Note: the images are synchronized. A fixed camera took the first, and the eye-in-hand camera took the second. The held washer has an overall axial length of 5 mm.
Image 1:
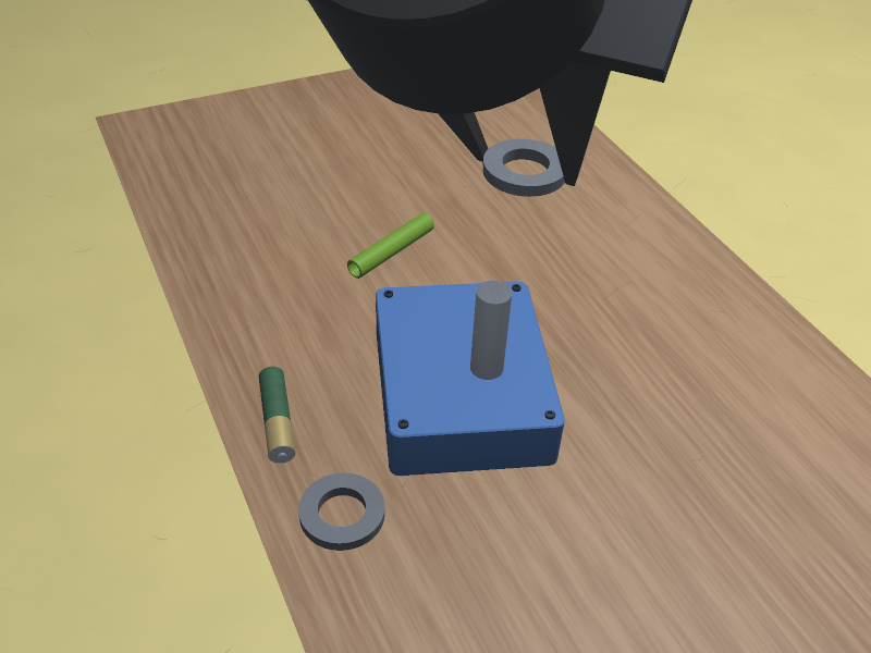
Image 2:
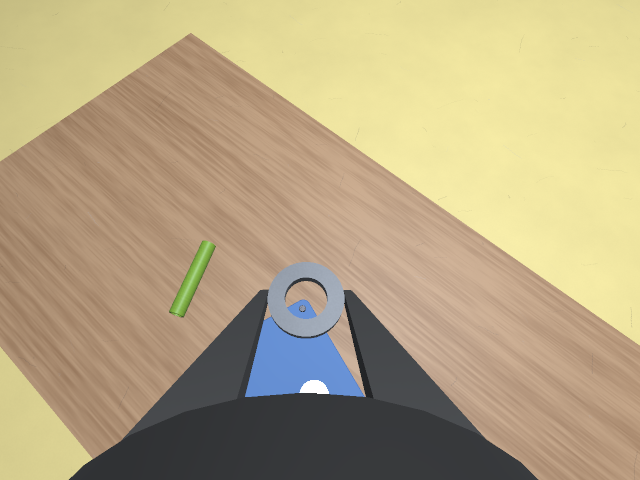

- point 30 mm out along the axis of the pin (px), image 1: [500, 226]
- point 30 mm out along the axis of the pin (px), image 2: [315, 390]
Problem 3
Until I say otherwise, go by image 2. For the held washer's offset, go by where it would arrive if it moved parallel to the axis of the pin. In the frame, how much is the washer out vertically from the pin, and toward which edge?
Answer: 36 mm, toward the top edge
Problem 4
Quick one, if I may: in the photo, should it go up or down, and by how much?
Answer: Down, 36 mm
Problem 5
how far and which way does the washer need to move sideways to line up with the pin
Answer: 4 mm right
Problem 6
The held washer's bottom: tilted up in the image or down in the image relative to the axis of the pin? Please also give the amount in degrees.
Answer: 0°
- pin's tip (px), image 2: [314, 395]
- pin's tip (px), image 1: [494, 292]
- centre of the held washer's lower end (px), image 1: [524, 172]
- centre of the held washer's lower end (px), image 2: [306, 301]
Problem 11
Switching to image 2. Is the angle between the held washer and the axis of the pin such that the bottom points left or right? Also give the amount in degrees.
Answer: 0°
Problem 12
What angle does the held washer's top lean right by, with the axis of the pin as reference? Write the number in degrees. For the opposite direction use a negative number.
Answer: 0
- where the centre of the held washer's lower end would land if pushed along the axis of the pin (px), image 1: [517, 236]
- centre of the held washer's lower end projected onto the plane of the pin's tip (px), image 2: [306, 317]
